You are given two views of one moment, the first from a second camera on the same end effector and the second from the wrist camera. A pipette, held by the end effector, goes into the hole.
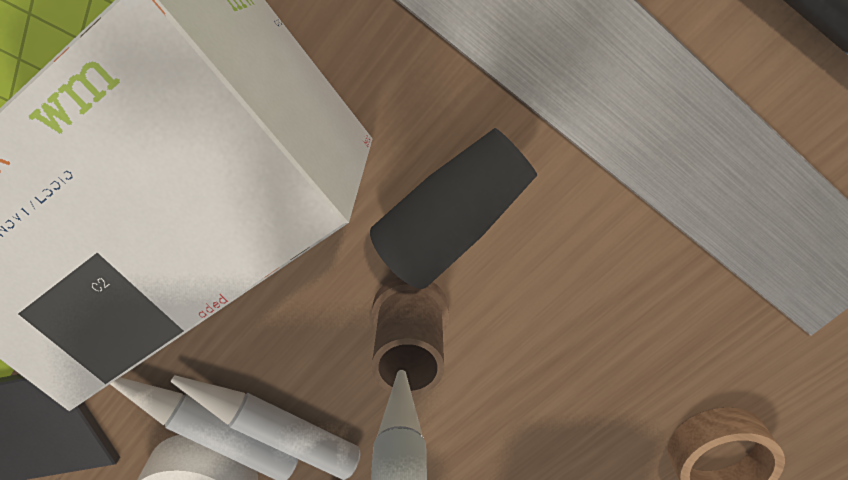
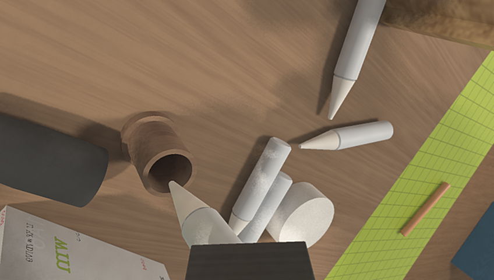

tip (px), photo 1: (401, 373)
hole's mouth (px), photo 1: (408, 368)
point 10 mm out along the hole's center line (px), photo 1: (406, 395)
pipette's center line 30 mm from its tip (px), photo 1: (399, 475)
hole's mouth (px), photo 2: (170, 173)
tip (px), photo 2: (171, 183)
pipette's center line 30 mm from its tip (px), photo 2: (212, 241)
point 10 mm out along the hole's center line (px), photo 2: (180, 190)
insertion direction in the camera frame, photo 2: [-0.48, -0.44, 0.75]
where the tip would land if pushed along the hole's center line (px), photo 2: (168, 178)
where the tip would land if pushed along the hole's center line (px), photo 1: (402, 365)

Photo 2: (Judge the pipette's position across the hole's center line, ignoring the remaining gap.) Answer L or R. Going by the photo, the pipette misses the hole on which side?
L

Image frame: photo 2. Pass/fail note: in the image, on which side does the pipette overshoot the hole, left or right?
Left

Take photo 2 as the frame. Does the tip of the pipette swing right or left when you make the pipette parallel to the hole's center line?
right

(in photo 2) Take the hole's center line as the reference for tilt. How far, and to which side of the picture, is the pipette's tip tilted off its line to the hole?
3° to the left

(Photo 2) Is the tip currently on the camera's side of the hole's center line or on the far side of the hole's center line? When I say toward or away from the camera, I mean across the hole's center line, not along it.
far side

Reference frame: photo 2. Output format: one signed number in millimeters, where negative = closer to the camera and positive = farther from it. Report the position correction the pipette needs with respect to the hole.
-1.3

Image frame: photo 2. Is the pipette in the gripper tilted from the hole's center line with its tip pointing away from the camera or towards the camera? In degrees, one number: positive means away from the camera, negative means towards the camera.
0

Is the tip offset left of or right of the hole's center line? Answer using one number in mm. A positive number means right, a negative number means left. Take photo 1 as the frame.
-1.6
